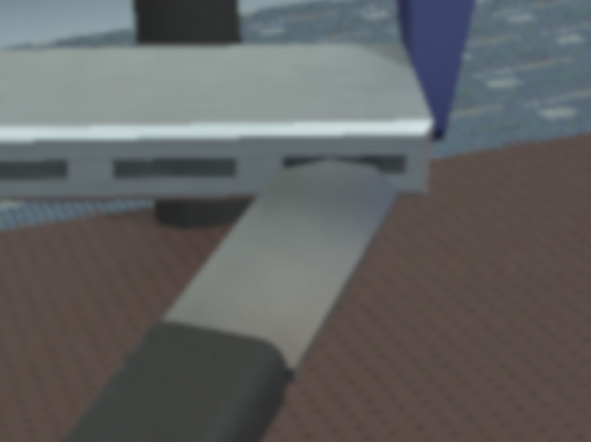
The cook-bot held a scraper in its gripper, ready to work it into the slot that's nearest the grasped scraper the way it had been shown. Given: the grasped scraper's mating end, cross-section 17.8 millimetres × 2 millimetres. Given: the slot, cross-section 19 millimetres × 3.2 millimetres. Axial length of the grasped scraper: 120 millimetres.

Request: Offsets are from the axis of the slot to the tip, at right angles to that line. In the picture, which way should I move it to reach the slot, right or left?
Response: left

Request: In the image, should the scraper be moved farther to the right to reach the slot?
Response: No

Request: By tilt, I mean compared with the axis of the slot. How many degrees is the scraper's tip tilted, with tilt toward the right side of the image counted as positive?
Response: 18.5°

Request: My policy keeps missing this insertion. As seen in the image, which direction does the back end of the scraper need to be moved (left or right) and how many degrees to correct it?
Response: Right, 18.5 degrees

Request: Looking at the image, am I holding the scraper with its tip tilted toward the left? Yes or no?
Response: No

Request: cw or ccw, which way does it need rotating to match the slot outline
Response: ccw

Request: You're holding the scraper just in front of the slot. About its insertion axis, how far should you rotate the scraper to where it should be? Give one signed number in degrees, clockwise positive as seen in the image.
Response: -2.7°

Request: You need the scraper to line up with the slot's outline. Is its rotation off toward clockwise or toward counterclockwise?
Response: It's off toward clockwise.

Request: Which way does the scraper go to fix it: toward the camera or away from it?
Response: Away from the camera, 3 mm.

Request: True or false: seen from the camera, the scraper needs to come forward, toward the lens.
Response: False
